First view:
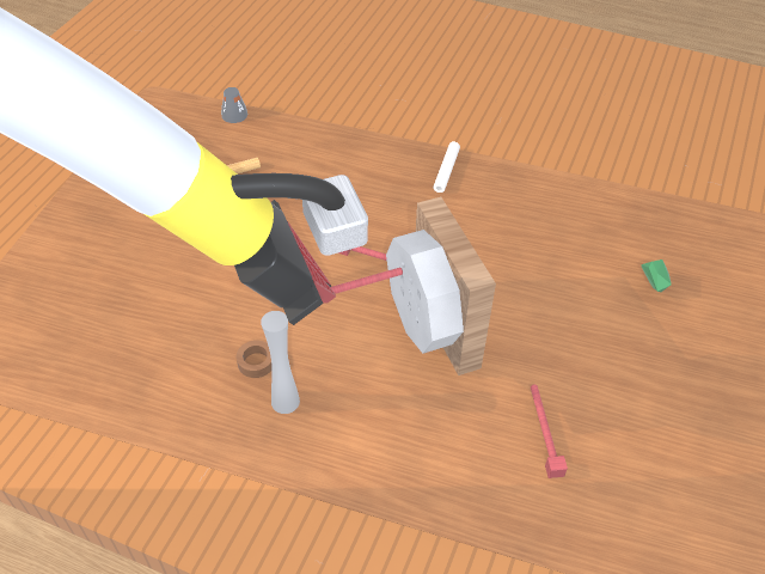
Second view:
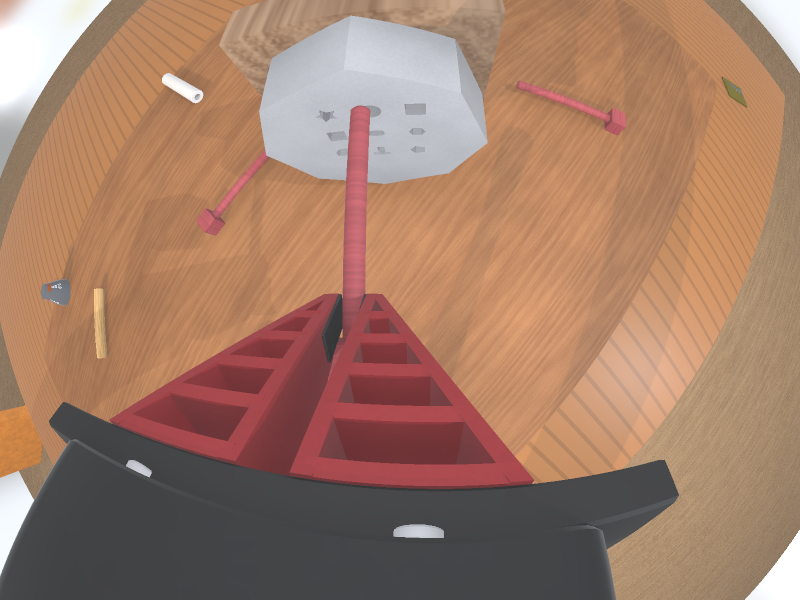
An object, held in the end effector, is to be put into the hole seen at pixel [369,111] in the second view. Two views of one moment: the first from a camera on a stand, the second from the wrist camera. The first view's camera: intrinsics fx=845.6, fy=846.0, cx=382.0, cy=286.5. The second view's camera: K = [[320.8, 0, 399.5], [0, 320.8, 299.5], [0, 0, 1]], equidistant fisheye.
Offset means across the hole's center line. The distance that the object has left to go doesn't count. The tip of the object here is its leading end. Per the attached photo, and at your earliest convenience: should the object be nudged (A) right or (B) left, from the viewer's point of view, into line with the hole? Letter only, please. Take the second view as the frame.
A
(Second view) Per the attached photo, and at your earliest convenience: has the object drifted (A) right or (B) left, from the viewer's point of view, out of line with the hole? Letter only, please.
B
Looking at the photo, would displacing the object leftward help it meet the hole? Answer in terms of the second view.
No
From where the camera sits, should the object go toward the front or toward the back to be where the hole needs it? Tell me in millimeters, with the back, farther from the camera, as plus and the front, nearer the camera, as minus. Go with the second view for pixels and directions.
+11.5 mm
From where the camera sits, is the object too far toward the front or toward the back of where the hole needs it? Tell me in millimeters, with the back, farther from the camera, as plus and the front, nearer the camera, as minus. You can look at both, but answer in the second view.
-11.5 mm
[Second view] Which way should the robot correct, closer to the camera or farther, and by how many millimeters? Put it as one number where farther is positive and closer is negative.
+11.5 mm
